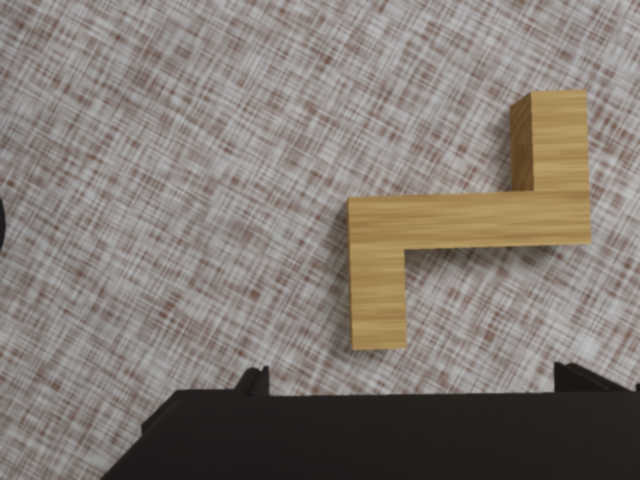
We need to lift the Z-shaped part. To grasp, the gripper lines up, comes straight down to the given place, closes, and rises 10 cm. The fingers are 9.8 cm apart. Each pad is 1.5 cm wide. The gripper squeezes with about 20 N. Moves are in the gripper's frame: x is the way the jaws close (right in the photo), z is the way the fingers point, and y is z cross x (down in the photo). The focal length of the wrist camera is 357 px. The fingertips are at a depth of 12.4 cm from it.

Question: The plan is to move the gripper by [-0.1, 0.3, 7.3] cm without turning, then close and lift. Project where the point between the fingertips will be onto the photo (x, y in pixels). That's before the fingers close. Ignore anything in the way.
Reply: [377, 335]

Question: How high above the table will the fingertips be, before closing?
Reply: 0.6 cm

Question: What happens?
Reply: It's held firmly, and lifts cleanly.

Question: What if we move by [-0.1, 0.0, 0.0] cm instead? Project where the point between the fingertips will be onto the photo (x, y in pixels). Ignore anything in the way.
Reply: [408, 384]

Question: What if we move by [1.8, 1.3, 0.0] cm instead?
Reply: [464, 421]

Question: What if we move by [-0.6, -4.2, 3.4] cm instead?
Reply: [375, 258]
